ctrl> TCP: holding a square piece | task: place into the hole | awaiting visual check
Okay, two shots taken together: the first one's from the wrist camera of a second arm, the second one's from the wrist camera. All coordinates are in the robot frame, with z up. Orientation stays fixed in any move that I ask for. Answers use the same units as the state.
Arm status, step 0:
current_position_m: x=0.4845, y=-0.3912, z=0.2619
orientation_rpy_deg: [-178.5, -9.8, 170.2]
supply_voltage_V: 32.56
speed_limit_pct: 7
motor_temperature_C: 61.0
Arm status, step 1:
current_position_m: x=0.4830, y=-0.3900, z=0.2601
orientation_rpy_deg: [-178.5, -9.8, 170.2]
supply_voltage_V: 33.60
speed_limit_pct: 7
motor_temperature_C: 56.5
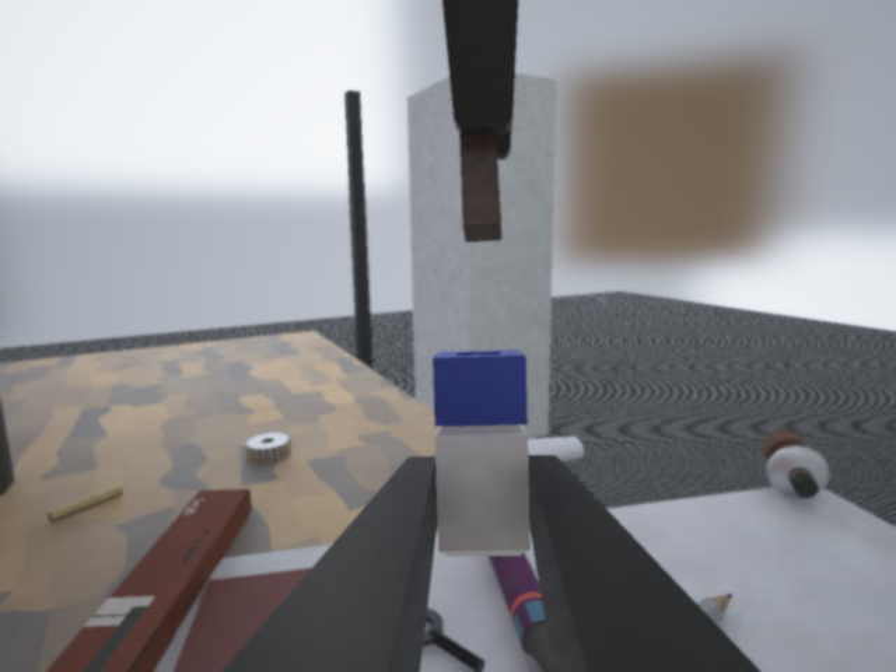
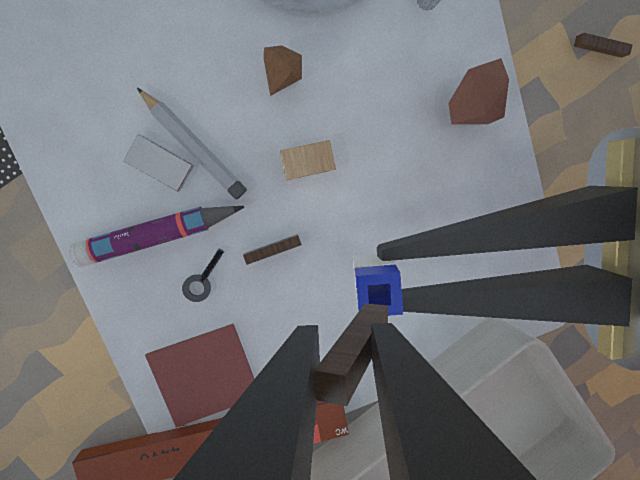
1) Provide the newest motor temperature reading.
56.5 C
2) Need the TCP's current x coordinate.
0.4830
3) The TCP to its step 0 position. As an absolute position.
x=0.4845, y=-0.3912, z=0.2619
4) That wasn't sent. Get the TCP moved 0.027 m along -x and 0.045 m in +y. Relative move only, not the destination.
x=-0.0270, y=0.0450, z=0.0000
